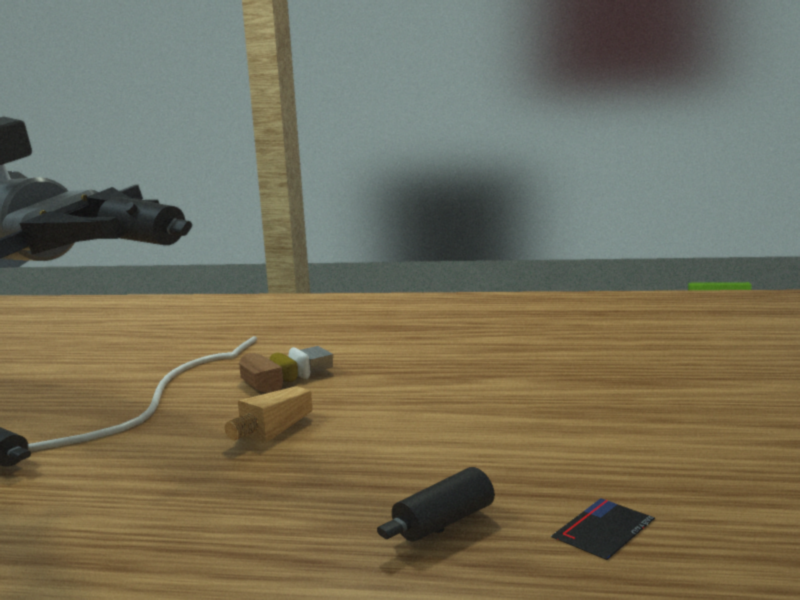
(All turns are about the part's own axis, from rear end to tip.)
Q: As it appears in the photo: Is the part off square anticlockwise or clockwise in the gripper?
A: Anticlockwise

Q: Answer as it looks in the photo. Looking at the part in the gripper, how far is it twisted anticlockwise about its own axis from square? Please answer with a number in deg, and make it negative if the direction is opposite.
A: 31

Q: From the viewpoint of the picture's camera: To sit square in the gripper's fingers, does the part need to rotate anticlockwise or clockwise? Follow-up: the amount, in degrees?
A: Clockwise, 31°
